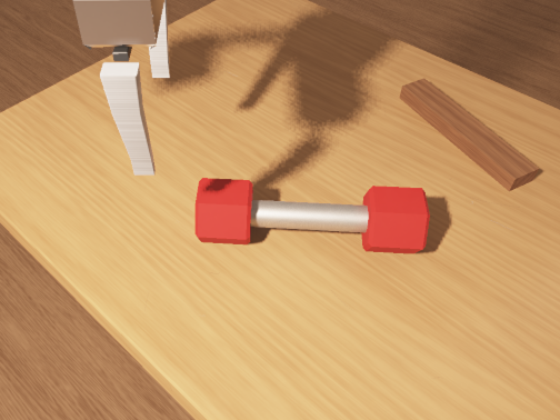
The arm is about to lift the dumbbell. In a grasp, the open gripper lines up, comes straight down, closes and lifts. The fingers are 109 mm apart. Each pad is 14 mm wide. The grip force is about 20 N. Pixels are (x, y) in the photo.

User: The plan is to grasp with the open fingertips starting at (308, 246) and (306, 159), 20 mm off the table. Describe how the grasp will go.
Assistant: It's held firmly, and lifts cleanly.
